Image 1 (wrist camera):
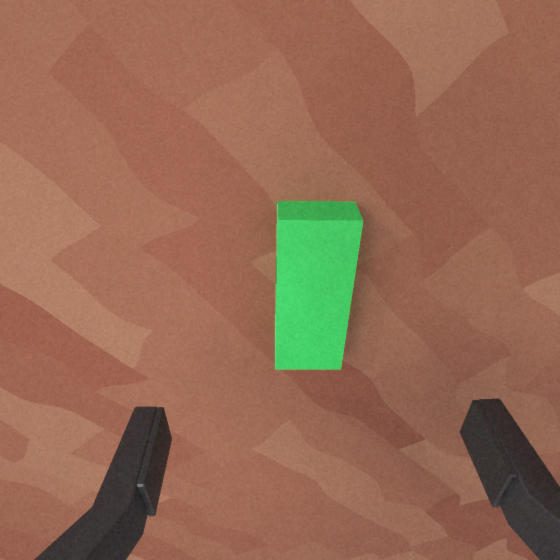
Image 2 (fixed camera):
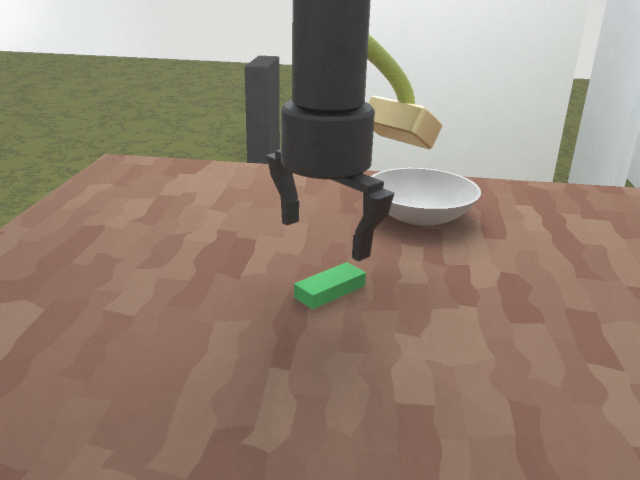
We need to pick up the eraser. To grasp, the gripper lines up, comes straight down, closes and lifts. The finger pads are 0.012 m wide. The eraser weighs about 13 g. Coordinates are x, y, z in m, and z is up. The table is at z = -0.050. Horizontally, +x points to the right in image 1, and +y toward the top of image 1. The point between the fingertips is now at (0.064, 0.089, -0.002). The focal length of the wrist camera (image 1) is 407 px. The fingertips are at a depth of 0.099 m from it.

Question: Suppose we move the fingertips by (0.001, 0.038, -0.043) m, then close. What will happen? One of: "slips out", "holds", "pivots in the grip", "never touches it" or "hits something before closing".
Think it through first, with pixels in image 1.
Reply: Open fingertips: (183, 202) and (444, 198)
Their height above the table: 0.005 m
Way in: clear.
The fingers overlap it by 0.007 m from their tips.
Width at the pads: 0.022 m
Once gripped, the pads press on it head-on.
Weight: about 13 g
Center of mass: (311, 292), 0.028 m horizontally from the middle of where it's gripped
The pads can hold that.
Answer: holds

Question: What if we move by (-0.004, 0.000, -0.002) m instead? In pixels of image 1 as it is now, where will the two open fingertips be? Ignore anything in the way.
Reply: (154, 415) and (445, 408)

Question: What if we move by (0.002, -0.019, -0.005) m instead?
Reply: (188, 448) and (445, 441)
